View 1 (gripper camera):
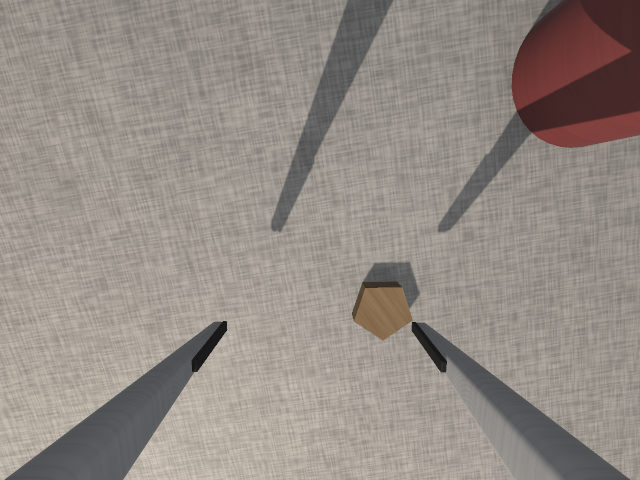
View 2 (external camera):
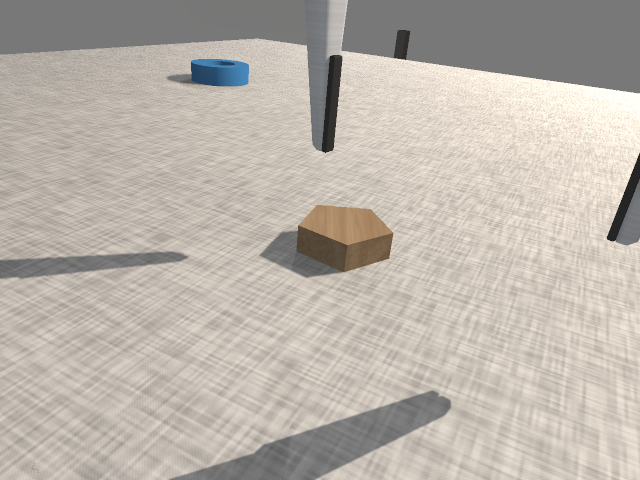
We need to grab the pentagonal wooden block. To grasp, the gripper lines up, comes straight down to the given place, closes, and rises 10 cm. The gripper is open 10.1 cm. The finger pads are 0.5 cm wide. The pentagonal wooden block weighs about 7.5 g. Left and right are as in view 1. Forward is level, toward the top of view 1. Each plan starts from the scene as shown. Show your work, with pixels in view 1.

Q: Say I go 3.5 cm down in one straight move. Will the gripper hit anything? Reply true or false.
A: Path of the gripper's tip: [319, 325] to [319, 301]
Height above the table: 4.2 cm to 0.7 cm
After 3.1 cm, a finger hits the pentagonal wooden block at [398, 307].
Answer: true

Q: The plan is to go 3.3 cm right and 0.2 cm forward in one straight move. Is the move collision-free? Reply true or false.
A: Path of the gripper's tip: [319, 325] to [379, 322]
Height above the table: 4.2 cm to 4.2 cm
Nothing is in the way.
Answer: true
